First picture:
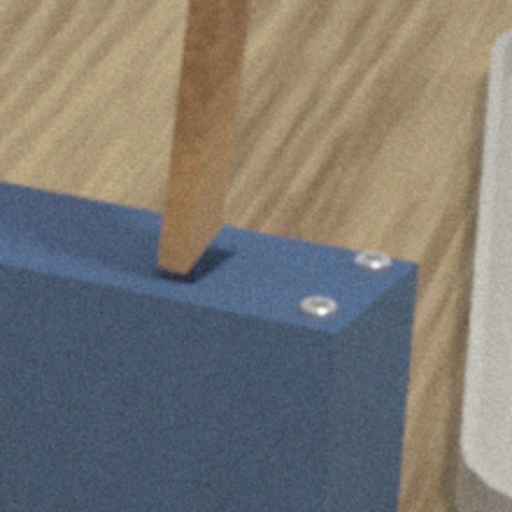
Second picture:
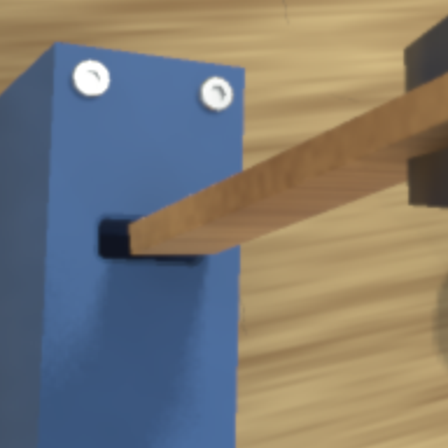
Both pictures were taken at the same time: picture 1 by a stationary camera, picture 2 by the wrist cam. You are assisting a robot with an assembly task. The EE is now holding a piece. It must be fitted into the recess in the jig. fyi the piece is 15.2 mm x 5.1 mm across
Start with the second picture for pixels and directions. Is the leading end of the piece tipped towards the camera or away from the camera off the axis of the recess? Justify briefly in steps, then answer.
If it were straight, the piece would be seen about 19° from end-on
It's seen about 29° from end-on
Its back end leans 29 - 19 = 10° away from the camera, so its leading end points towards the camera
=> Towards
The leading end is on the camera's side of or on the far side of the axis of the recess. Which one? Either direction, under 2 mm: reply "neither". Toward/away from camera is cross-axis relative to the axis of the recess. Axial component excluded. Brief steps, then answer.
The second picture: leading end at (172, 240), recess at (150, 240)
The first picture: leading end at (189, 250), recess at (195, 261)
Let g be the gap along the axis, d the offset away from the second picture's camera, and s the offset downward in the second picture
s ≈ 0.7 mm
In the second picture it looks 3.3 mm out along the axis: 0.3 g + 0.95 d - 0.01 s = 3.3
In the first picture it looks 1.8 mm out along the axis: 0.93 g - 0.37 d + 0.06 s = 1.8
Solving: g = 2.9 mm, d = 2.6 mm
=> Far side
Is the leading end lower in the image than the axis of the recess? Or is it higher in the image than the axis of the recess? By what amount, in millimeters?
Lower, 0.7 mm
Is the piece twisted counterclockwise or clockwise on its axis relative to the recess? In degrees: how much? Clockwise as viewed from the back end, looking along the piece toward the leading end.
Counterclockwise, 4°
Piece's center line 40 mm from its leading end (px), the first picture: (217, 28)
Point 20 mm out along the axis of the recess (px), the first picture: (201, 142)
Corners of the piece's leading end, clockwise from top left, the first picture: (194, 225), (217, 231), (183, 275), (160, 268)
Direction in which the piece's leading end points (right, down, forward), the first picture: [0.00, 0.76, 0.65]
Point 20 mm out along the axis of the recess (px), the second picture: (191, 231)
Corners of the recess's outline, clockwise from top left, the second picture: (100, 217), (200, 223), (199, 262), (98, 258)
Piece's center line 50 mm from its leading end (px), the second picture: (351, 164)
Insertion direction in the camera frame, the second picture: [-0.52, 0.09, 0.85]
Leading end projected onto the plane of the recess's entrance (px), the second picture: (166, 241)
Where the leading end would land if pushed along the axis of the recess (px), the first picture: (188, 267)
